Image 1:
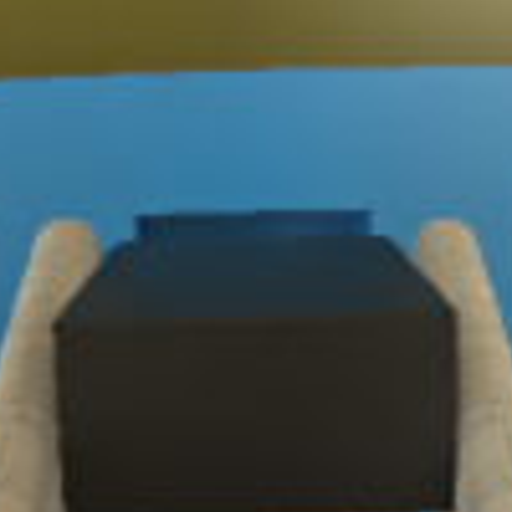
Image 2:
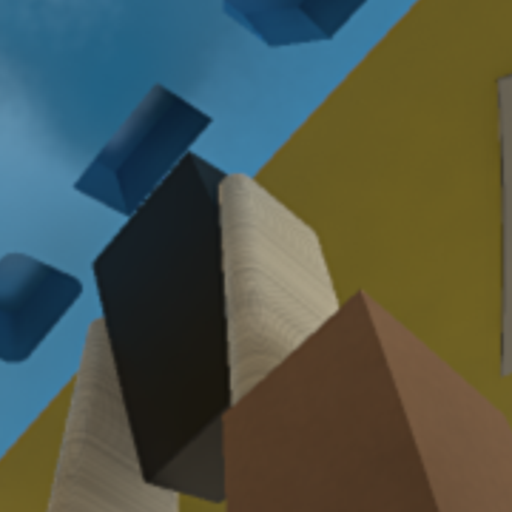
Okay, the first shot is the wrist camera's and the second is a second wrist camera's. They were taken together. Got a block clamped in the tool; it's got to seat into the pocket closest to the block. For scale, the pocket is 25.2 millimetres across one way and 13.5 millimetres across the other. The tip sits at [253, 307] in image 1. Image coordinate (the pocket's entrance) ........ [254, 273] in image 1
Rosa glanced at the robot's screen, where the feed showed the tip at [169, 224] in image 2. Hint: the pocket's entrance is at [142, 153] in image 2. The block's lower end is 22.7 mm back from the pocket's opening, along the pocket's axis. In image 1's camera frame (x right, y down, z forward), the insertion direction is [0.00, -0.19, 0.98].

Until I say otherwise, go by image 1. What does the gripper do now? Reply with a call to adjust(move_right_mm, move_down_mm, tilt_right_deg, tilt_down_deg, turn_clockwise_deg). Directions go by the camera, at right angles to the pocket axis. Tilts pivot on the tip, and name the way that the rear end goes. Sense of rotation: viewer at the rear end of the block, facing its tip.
adjust(0.1, 0.0, 0, 0, 0)

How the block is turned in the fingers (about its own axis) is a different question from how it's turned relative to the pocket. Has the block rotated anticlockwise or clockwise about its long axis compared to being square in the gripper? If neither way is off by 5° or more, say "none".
none
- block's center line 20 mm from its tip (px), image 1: [255, 348]
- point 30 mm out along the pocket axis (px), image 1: [254, 320]
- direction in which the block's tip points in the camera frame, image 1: [-0.01, -0.19, 0.98]
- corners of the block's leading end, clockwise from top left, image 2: [188, 149], [248, 187], [152, 291], [91, 262]
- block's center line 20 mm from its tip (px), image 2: [199, 308]
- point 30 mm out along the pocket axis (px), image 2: [179, 252]
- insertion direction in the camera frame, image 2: [-0.24, -0.66, 0.71]
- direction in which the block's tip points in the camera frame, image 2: [-0.24, -0.66, 0.71]
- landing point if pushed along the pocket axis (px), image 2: [142, 152]
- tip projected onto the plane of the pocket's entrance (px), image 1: [253, 274]
